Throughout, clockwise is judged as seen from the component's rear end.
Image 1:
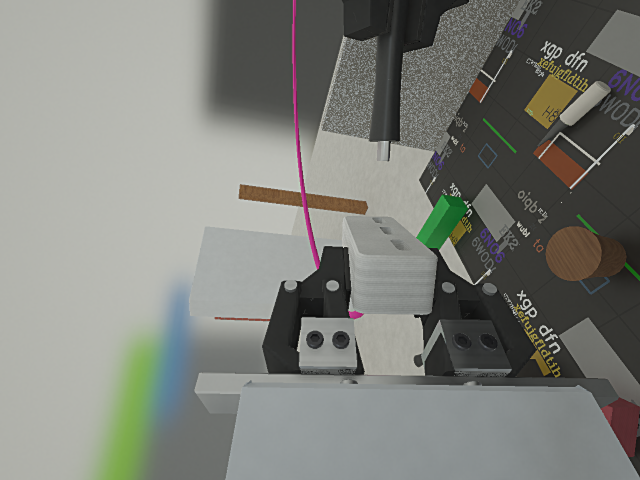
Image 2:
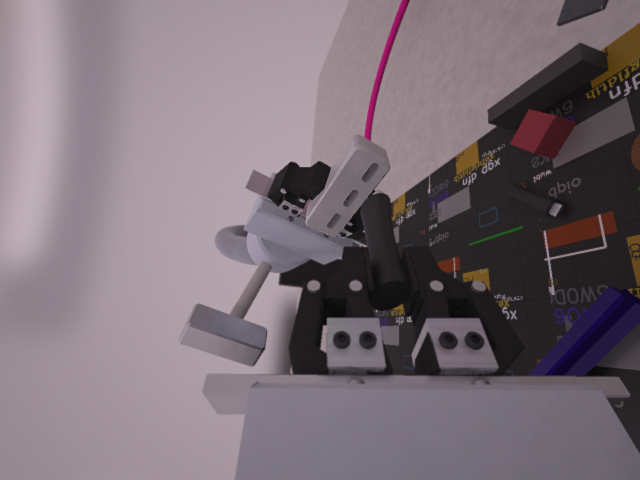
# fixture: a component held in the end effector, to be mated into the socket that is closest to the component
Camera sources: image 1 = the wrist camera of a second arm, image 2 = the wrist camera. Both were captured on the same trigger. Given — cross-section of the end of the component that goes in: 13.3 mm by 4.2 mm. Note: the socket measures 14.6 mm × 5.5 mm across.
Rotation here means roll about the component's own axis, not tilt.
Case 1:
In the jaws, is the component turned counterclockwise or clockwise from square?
Clockwise
